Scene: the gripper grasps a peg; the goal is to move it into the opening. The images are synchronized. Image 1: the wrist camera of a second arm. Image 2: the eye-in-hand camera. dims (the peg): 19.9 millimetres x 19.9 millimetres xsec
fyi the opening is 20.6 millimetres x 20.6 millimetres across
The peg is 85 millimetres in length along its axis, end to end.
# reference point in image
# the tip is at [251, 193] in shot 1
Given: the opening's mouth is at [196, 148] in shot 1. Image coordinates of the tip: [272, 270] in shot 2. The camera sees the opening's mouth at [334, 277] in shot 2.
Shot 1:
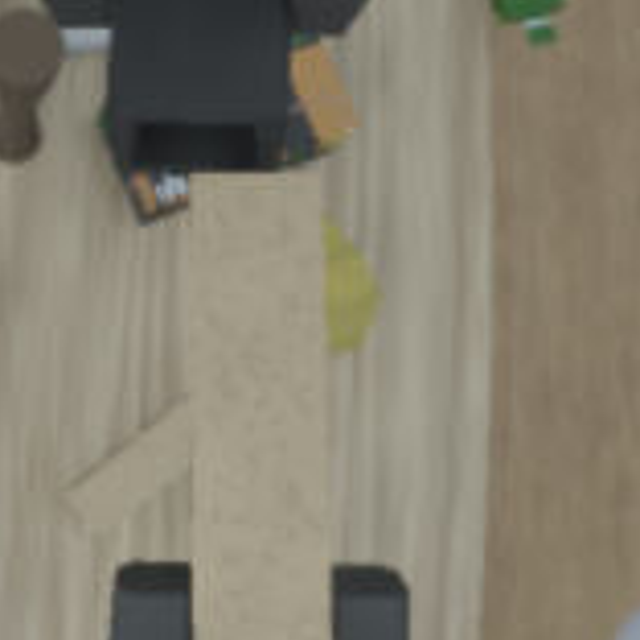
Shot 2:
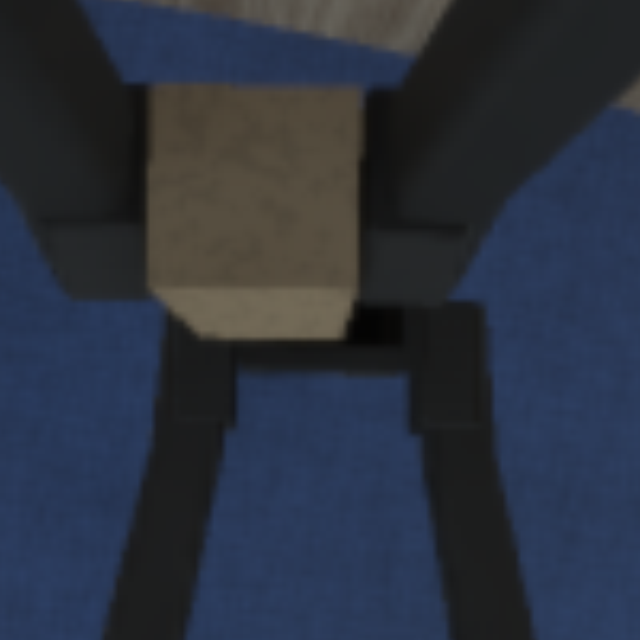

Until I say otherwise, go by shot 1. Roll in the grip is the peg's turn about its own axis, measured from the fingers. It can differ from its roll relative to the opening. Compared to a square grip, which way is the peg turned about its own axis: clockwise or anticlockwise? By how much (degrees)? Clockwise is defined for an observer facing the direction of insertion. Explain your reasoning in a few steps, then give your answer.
Across its tip, its midline runs from [190, 193] to [313, 193]
Square in the fingers, that would run from [190, 193] to [313, 193]
So it's rolled about 0°
Answer: 0°
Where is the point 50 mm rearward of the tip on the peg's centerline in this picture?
[256, 508]
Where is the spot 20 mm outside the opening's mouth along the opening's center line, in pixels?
[192, 267]
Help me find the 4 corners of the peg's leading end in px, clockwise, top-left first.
[190, 173], [320, 174], [306, 211], [189, 211]
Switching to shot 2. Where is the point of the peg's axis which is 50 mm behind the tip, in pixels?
[263, 229]
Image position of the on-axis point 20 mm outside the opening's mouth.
[341, 266]
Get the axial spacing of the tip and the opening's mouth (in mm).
7.4 mm
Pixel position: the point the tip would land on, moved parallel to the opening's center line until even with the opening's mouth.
[272, 274]
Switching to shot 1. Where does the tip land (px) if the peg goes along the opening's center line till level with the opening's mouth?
[252, 150]
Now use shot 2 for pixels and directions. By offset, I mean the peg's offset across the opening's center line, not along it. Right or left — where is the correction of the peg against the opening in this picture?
Right
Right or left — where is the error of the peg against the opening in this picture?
Left
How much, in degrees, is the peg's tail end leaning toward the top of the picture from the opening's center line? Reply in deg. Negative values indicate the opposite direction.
1
